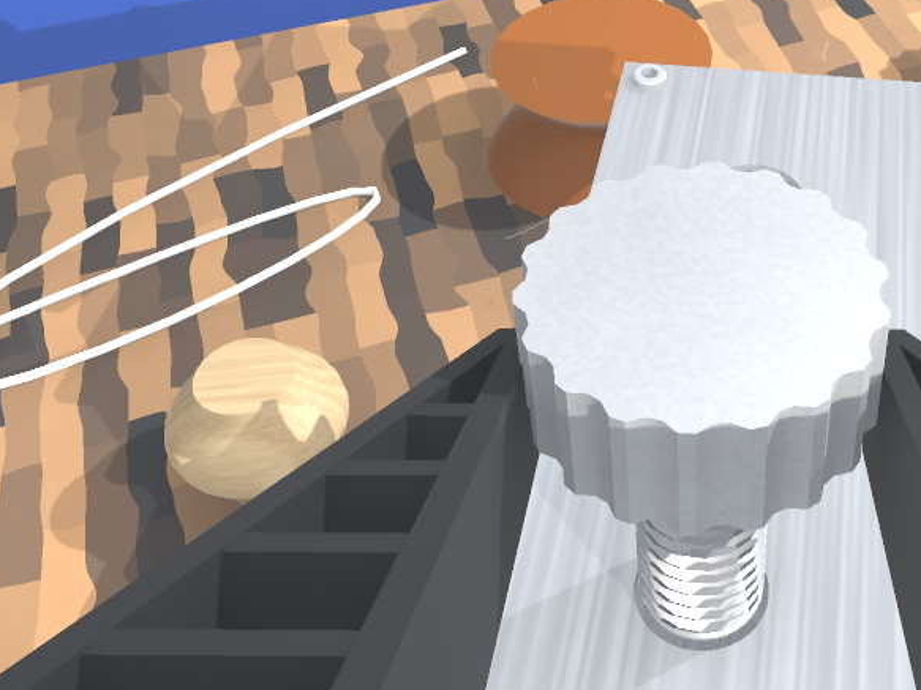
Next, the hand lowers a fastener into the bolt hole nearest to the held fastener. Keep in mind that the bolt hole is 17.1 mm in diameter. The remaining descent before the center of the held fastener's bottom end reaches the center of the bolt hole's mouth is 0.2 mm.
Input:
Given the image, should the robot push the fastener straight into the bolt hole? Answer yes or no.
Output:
Yes. It's lined up and straight, so guide it straight in.
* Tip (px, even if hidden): [701, 586]
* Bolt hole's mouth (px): [701, 588]
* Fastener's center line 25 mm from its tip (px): [701, 462]
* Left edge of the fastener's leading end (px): [644, 586]
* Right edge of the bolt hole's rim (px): [768, 589]
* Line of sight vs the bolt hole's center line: 33°
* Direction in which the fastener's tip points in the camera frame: [0.01, 0.78, 0.63]
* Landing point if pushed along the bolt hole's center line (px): [701, 587]
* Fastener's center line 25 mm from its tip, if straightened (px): [701, 462]
